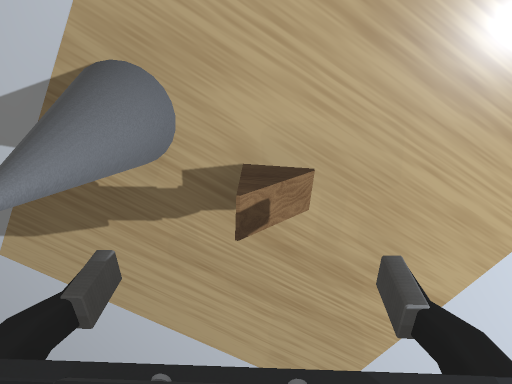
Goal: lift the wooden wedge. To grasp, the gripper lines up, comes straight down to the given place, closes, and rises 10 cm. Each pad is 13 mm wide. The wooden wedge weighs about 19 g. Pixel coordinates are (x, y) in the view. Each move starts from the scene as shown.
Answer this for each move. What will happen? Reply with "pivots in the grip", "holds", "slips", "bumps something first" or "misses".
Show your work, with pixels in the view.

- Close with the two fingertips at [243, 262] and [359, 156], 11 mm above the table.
Way in: clear.
The fingers overlap it by 8 mm from their tips.
They meet a corner or a slope.
That's too steep for friction to hold.
Answer: slips

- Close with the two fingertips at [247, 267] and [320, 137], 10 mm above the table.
Way in: clear.
The fingers overlap it by 19 mm from their tips.
Width at the pads: 30 mm
Once gripped, the pads press on it about 10° from head-on.
Weight: about 19 g
Center of mass: [266, 196], 13 mm horizontally from the middle of where it's gripped
The pads can hold that.
Answer: holds
